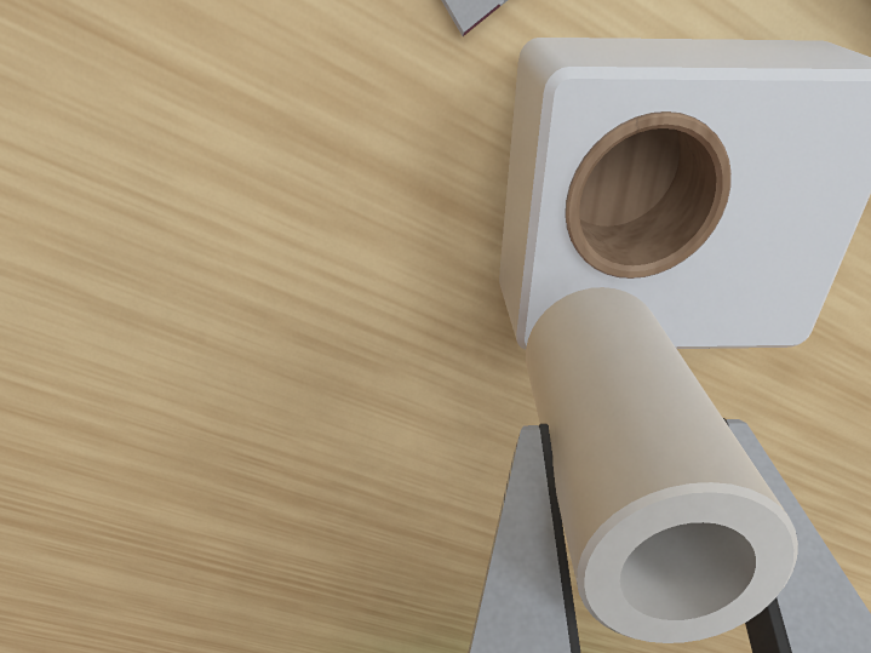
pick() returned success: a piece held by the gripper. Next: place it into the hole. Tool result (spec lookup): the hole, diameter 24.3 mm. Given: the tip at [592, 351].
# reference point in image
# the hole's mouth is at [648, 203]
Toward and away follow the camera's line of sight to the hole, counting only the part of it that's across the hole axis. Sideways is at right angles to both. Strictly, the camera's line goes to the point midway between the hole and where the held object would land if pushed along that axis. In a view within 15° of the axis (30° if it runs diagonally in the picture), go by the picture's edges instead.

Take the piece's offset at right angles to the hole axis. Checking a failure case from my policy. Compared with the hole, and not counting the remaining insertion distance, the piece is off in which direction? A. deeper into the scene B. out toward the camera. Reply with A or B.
A

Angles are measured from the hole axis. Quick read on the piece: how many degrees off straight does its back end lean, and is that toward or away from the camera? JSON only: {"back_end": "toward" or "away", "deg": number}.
{"back_end": "toward", "deg": 8}

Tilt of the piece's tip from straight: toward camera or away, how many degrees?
Away, 8°

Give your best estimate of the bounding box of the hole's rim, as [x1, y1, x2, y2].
[580, 130, 717, 266]

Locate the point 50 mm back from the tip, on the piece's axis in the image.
[681, 561]

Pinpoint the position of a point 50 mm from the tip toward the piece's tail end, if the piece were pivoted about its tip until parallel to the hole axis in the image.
[703, 597]

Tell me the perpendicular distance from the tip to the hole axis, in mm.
20.4 mm
